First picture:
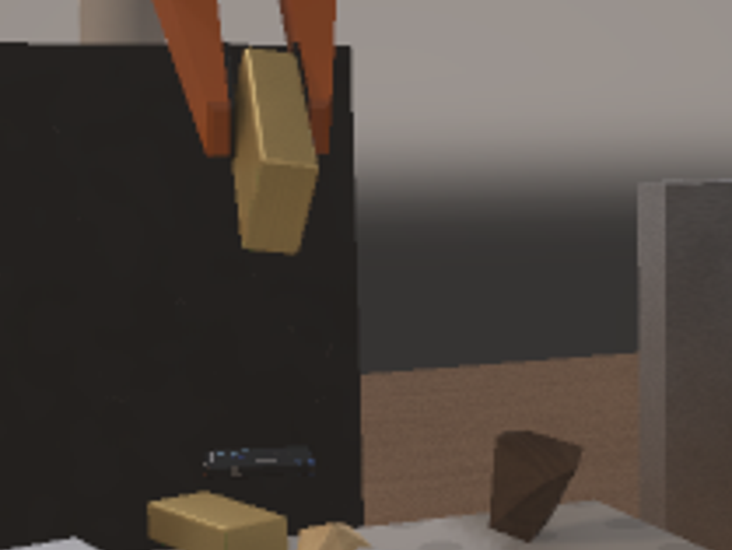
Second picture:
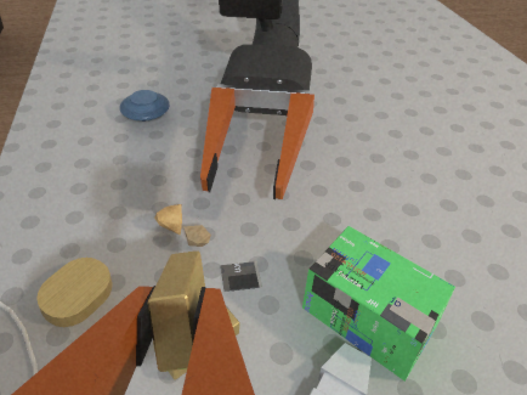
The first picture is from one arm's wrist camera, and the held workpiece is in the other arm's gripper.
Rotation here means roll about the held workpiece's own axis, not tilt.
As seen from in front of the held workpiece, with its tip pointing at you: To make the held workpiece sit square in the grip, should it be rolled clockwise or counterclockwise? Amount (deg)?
Counterclockwise, 9.6°
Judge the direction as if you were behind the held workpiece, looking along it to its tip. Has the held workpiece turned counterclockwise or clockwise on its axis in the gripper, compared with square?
Counterclockwise
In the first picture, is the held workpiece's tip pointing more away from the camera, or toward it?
Toward
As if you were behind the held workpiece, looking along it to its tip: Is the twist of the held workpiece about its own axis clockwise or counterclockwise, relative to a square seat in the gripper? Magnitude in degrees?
Counterclockwise, 9.6°
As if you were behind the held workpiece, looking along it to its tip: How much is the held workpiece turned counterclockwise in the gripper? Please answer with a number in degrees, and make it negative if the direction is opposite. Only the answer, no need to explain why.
9.6
